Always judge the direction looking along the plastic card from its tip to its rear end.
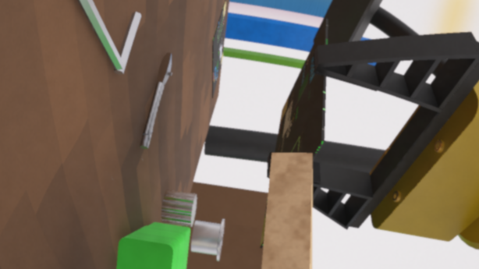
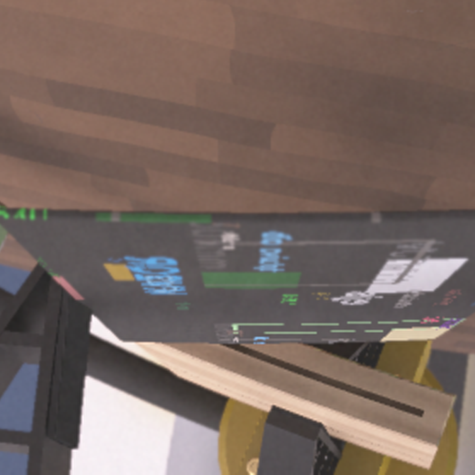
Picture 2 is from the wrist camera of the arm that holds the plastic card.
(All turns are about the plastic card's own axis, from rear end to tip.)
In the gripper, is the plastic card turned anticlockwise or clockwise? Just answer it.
Clockwise
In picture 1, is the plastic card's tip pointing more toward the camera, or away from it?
Toward
